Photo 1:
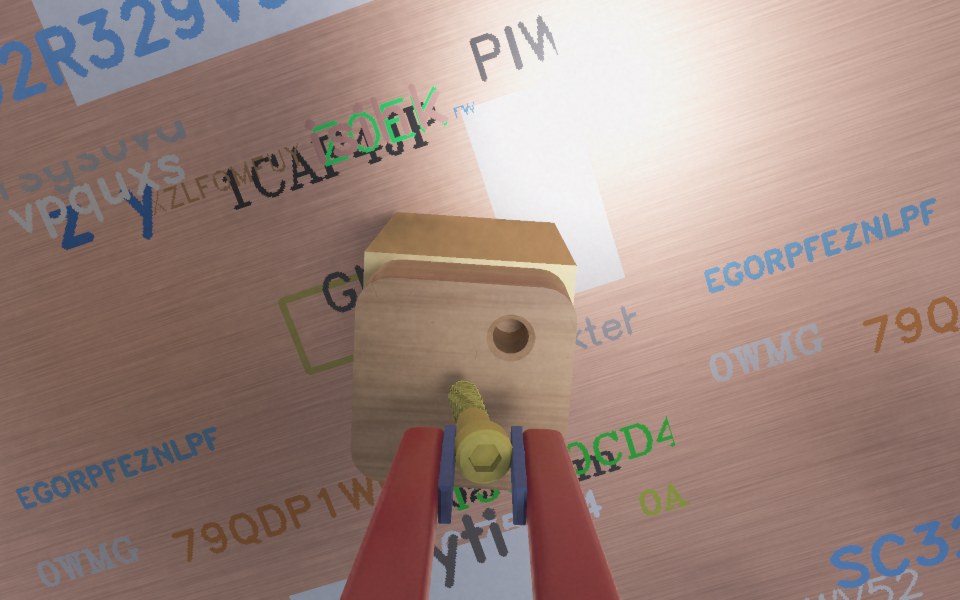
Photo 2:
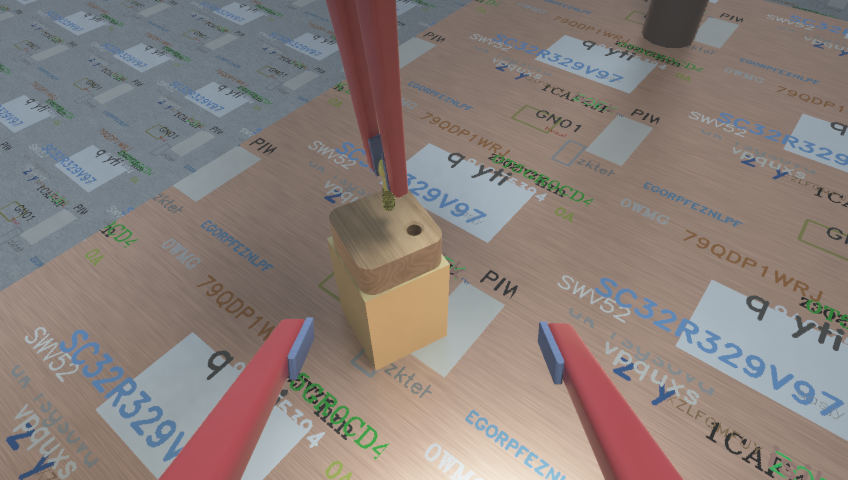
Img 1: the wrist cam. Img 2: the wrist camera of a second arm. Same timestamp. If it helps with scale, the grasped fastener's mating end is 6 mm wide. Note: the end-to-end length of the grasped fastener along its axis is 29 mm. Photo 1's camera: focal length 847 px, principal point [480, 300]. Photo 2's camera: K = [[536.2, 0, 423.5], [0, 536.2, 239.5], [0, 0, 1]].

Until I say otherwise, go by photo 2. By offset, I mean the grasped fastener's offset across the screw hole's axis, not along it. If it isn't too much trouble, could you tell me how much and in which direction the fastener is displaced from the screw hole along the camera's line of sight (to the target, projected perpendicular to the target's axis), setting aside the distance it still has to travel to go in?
4 mm away from the camera
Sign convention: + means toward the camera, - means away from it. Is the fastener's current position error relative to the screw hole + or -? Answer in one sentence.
The error is -.
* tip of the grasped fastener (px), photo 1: [463, 394]
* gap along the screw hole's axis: 11 mm
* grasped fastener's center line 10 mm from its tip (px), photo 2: [388, 192]
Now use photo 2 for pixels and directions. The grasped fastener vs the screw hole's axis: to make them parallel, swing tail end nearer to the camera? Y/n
no
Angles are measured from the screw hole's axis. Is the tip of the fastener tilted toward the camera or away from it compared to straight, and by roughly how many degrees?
Away from the camera, 7.5°
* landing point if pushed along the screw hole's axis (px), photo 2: [389, 223]
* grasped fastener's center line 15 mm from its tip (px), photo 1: [473, 424]
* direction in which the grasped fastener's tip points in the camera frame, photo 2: [-0.07, 0.57, 0.82]
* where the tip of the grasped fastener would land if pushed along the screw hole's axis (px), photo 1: [465, 375]
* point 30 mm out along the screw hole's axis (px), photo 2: [412, 181]
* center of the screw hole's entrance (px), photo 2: [414, 228]
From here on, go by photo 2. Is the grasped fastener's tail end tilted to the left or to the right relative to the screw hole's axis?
right
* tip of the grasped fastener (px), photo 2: [388, 206]
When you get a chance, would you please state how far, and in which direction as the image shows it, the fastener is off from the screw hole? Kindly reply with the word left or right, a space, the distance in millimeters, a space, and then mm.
left 11 mm
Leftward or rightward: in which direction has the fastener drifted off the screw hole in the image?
Leftward
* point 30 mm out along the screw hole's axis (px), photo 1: [515, 388]
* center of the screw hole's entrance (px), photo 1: [510, 338]
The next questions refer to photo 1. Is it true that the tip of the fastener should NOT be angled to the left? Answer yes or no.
yes
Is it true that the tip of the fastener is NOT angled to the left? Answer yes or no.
no
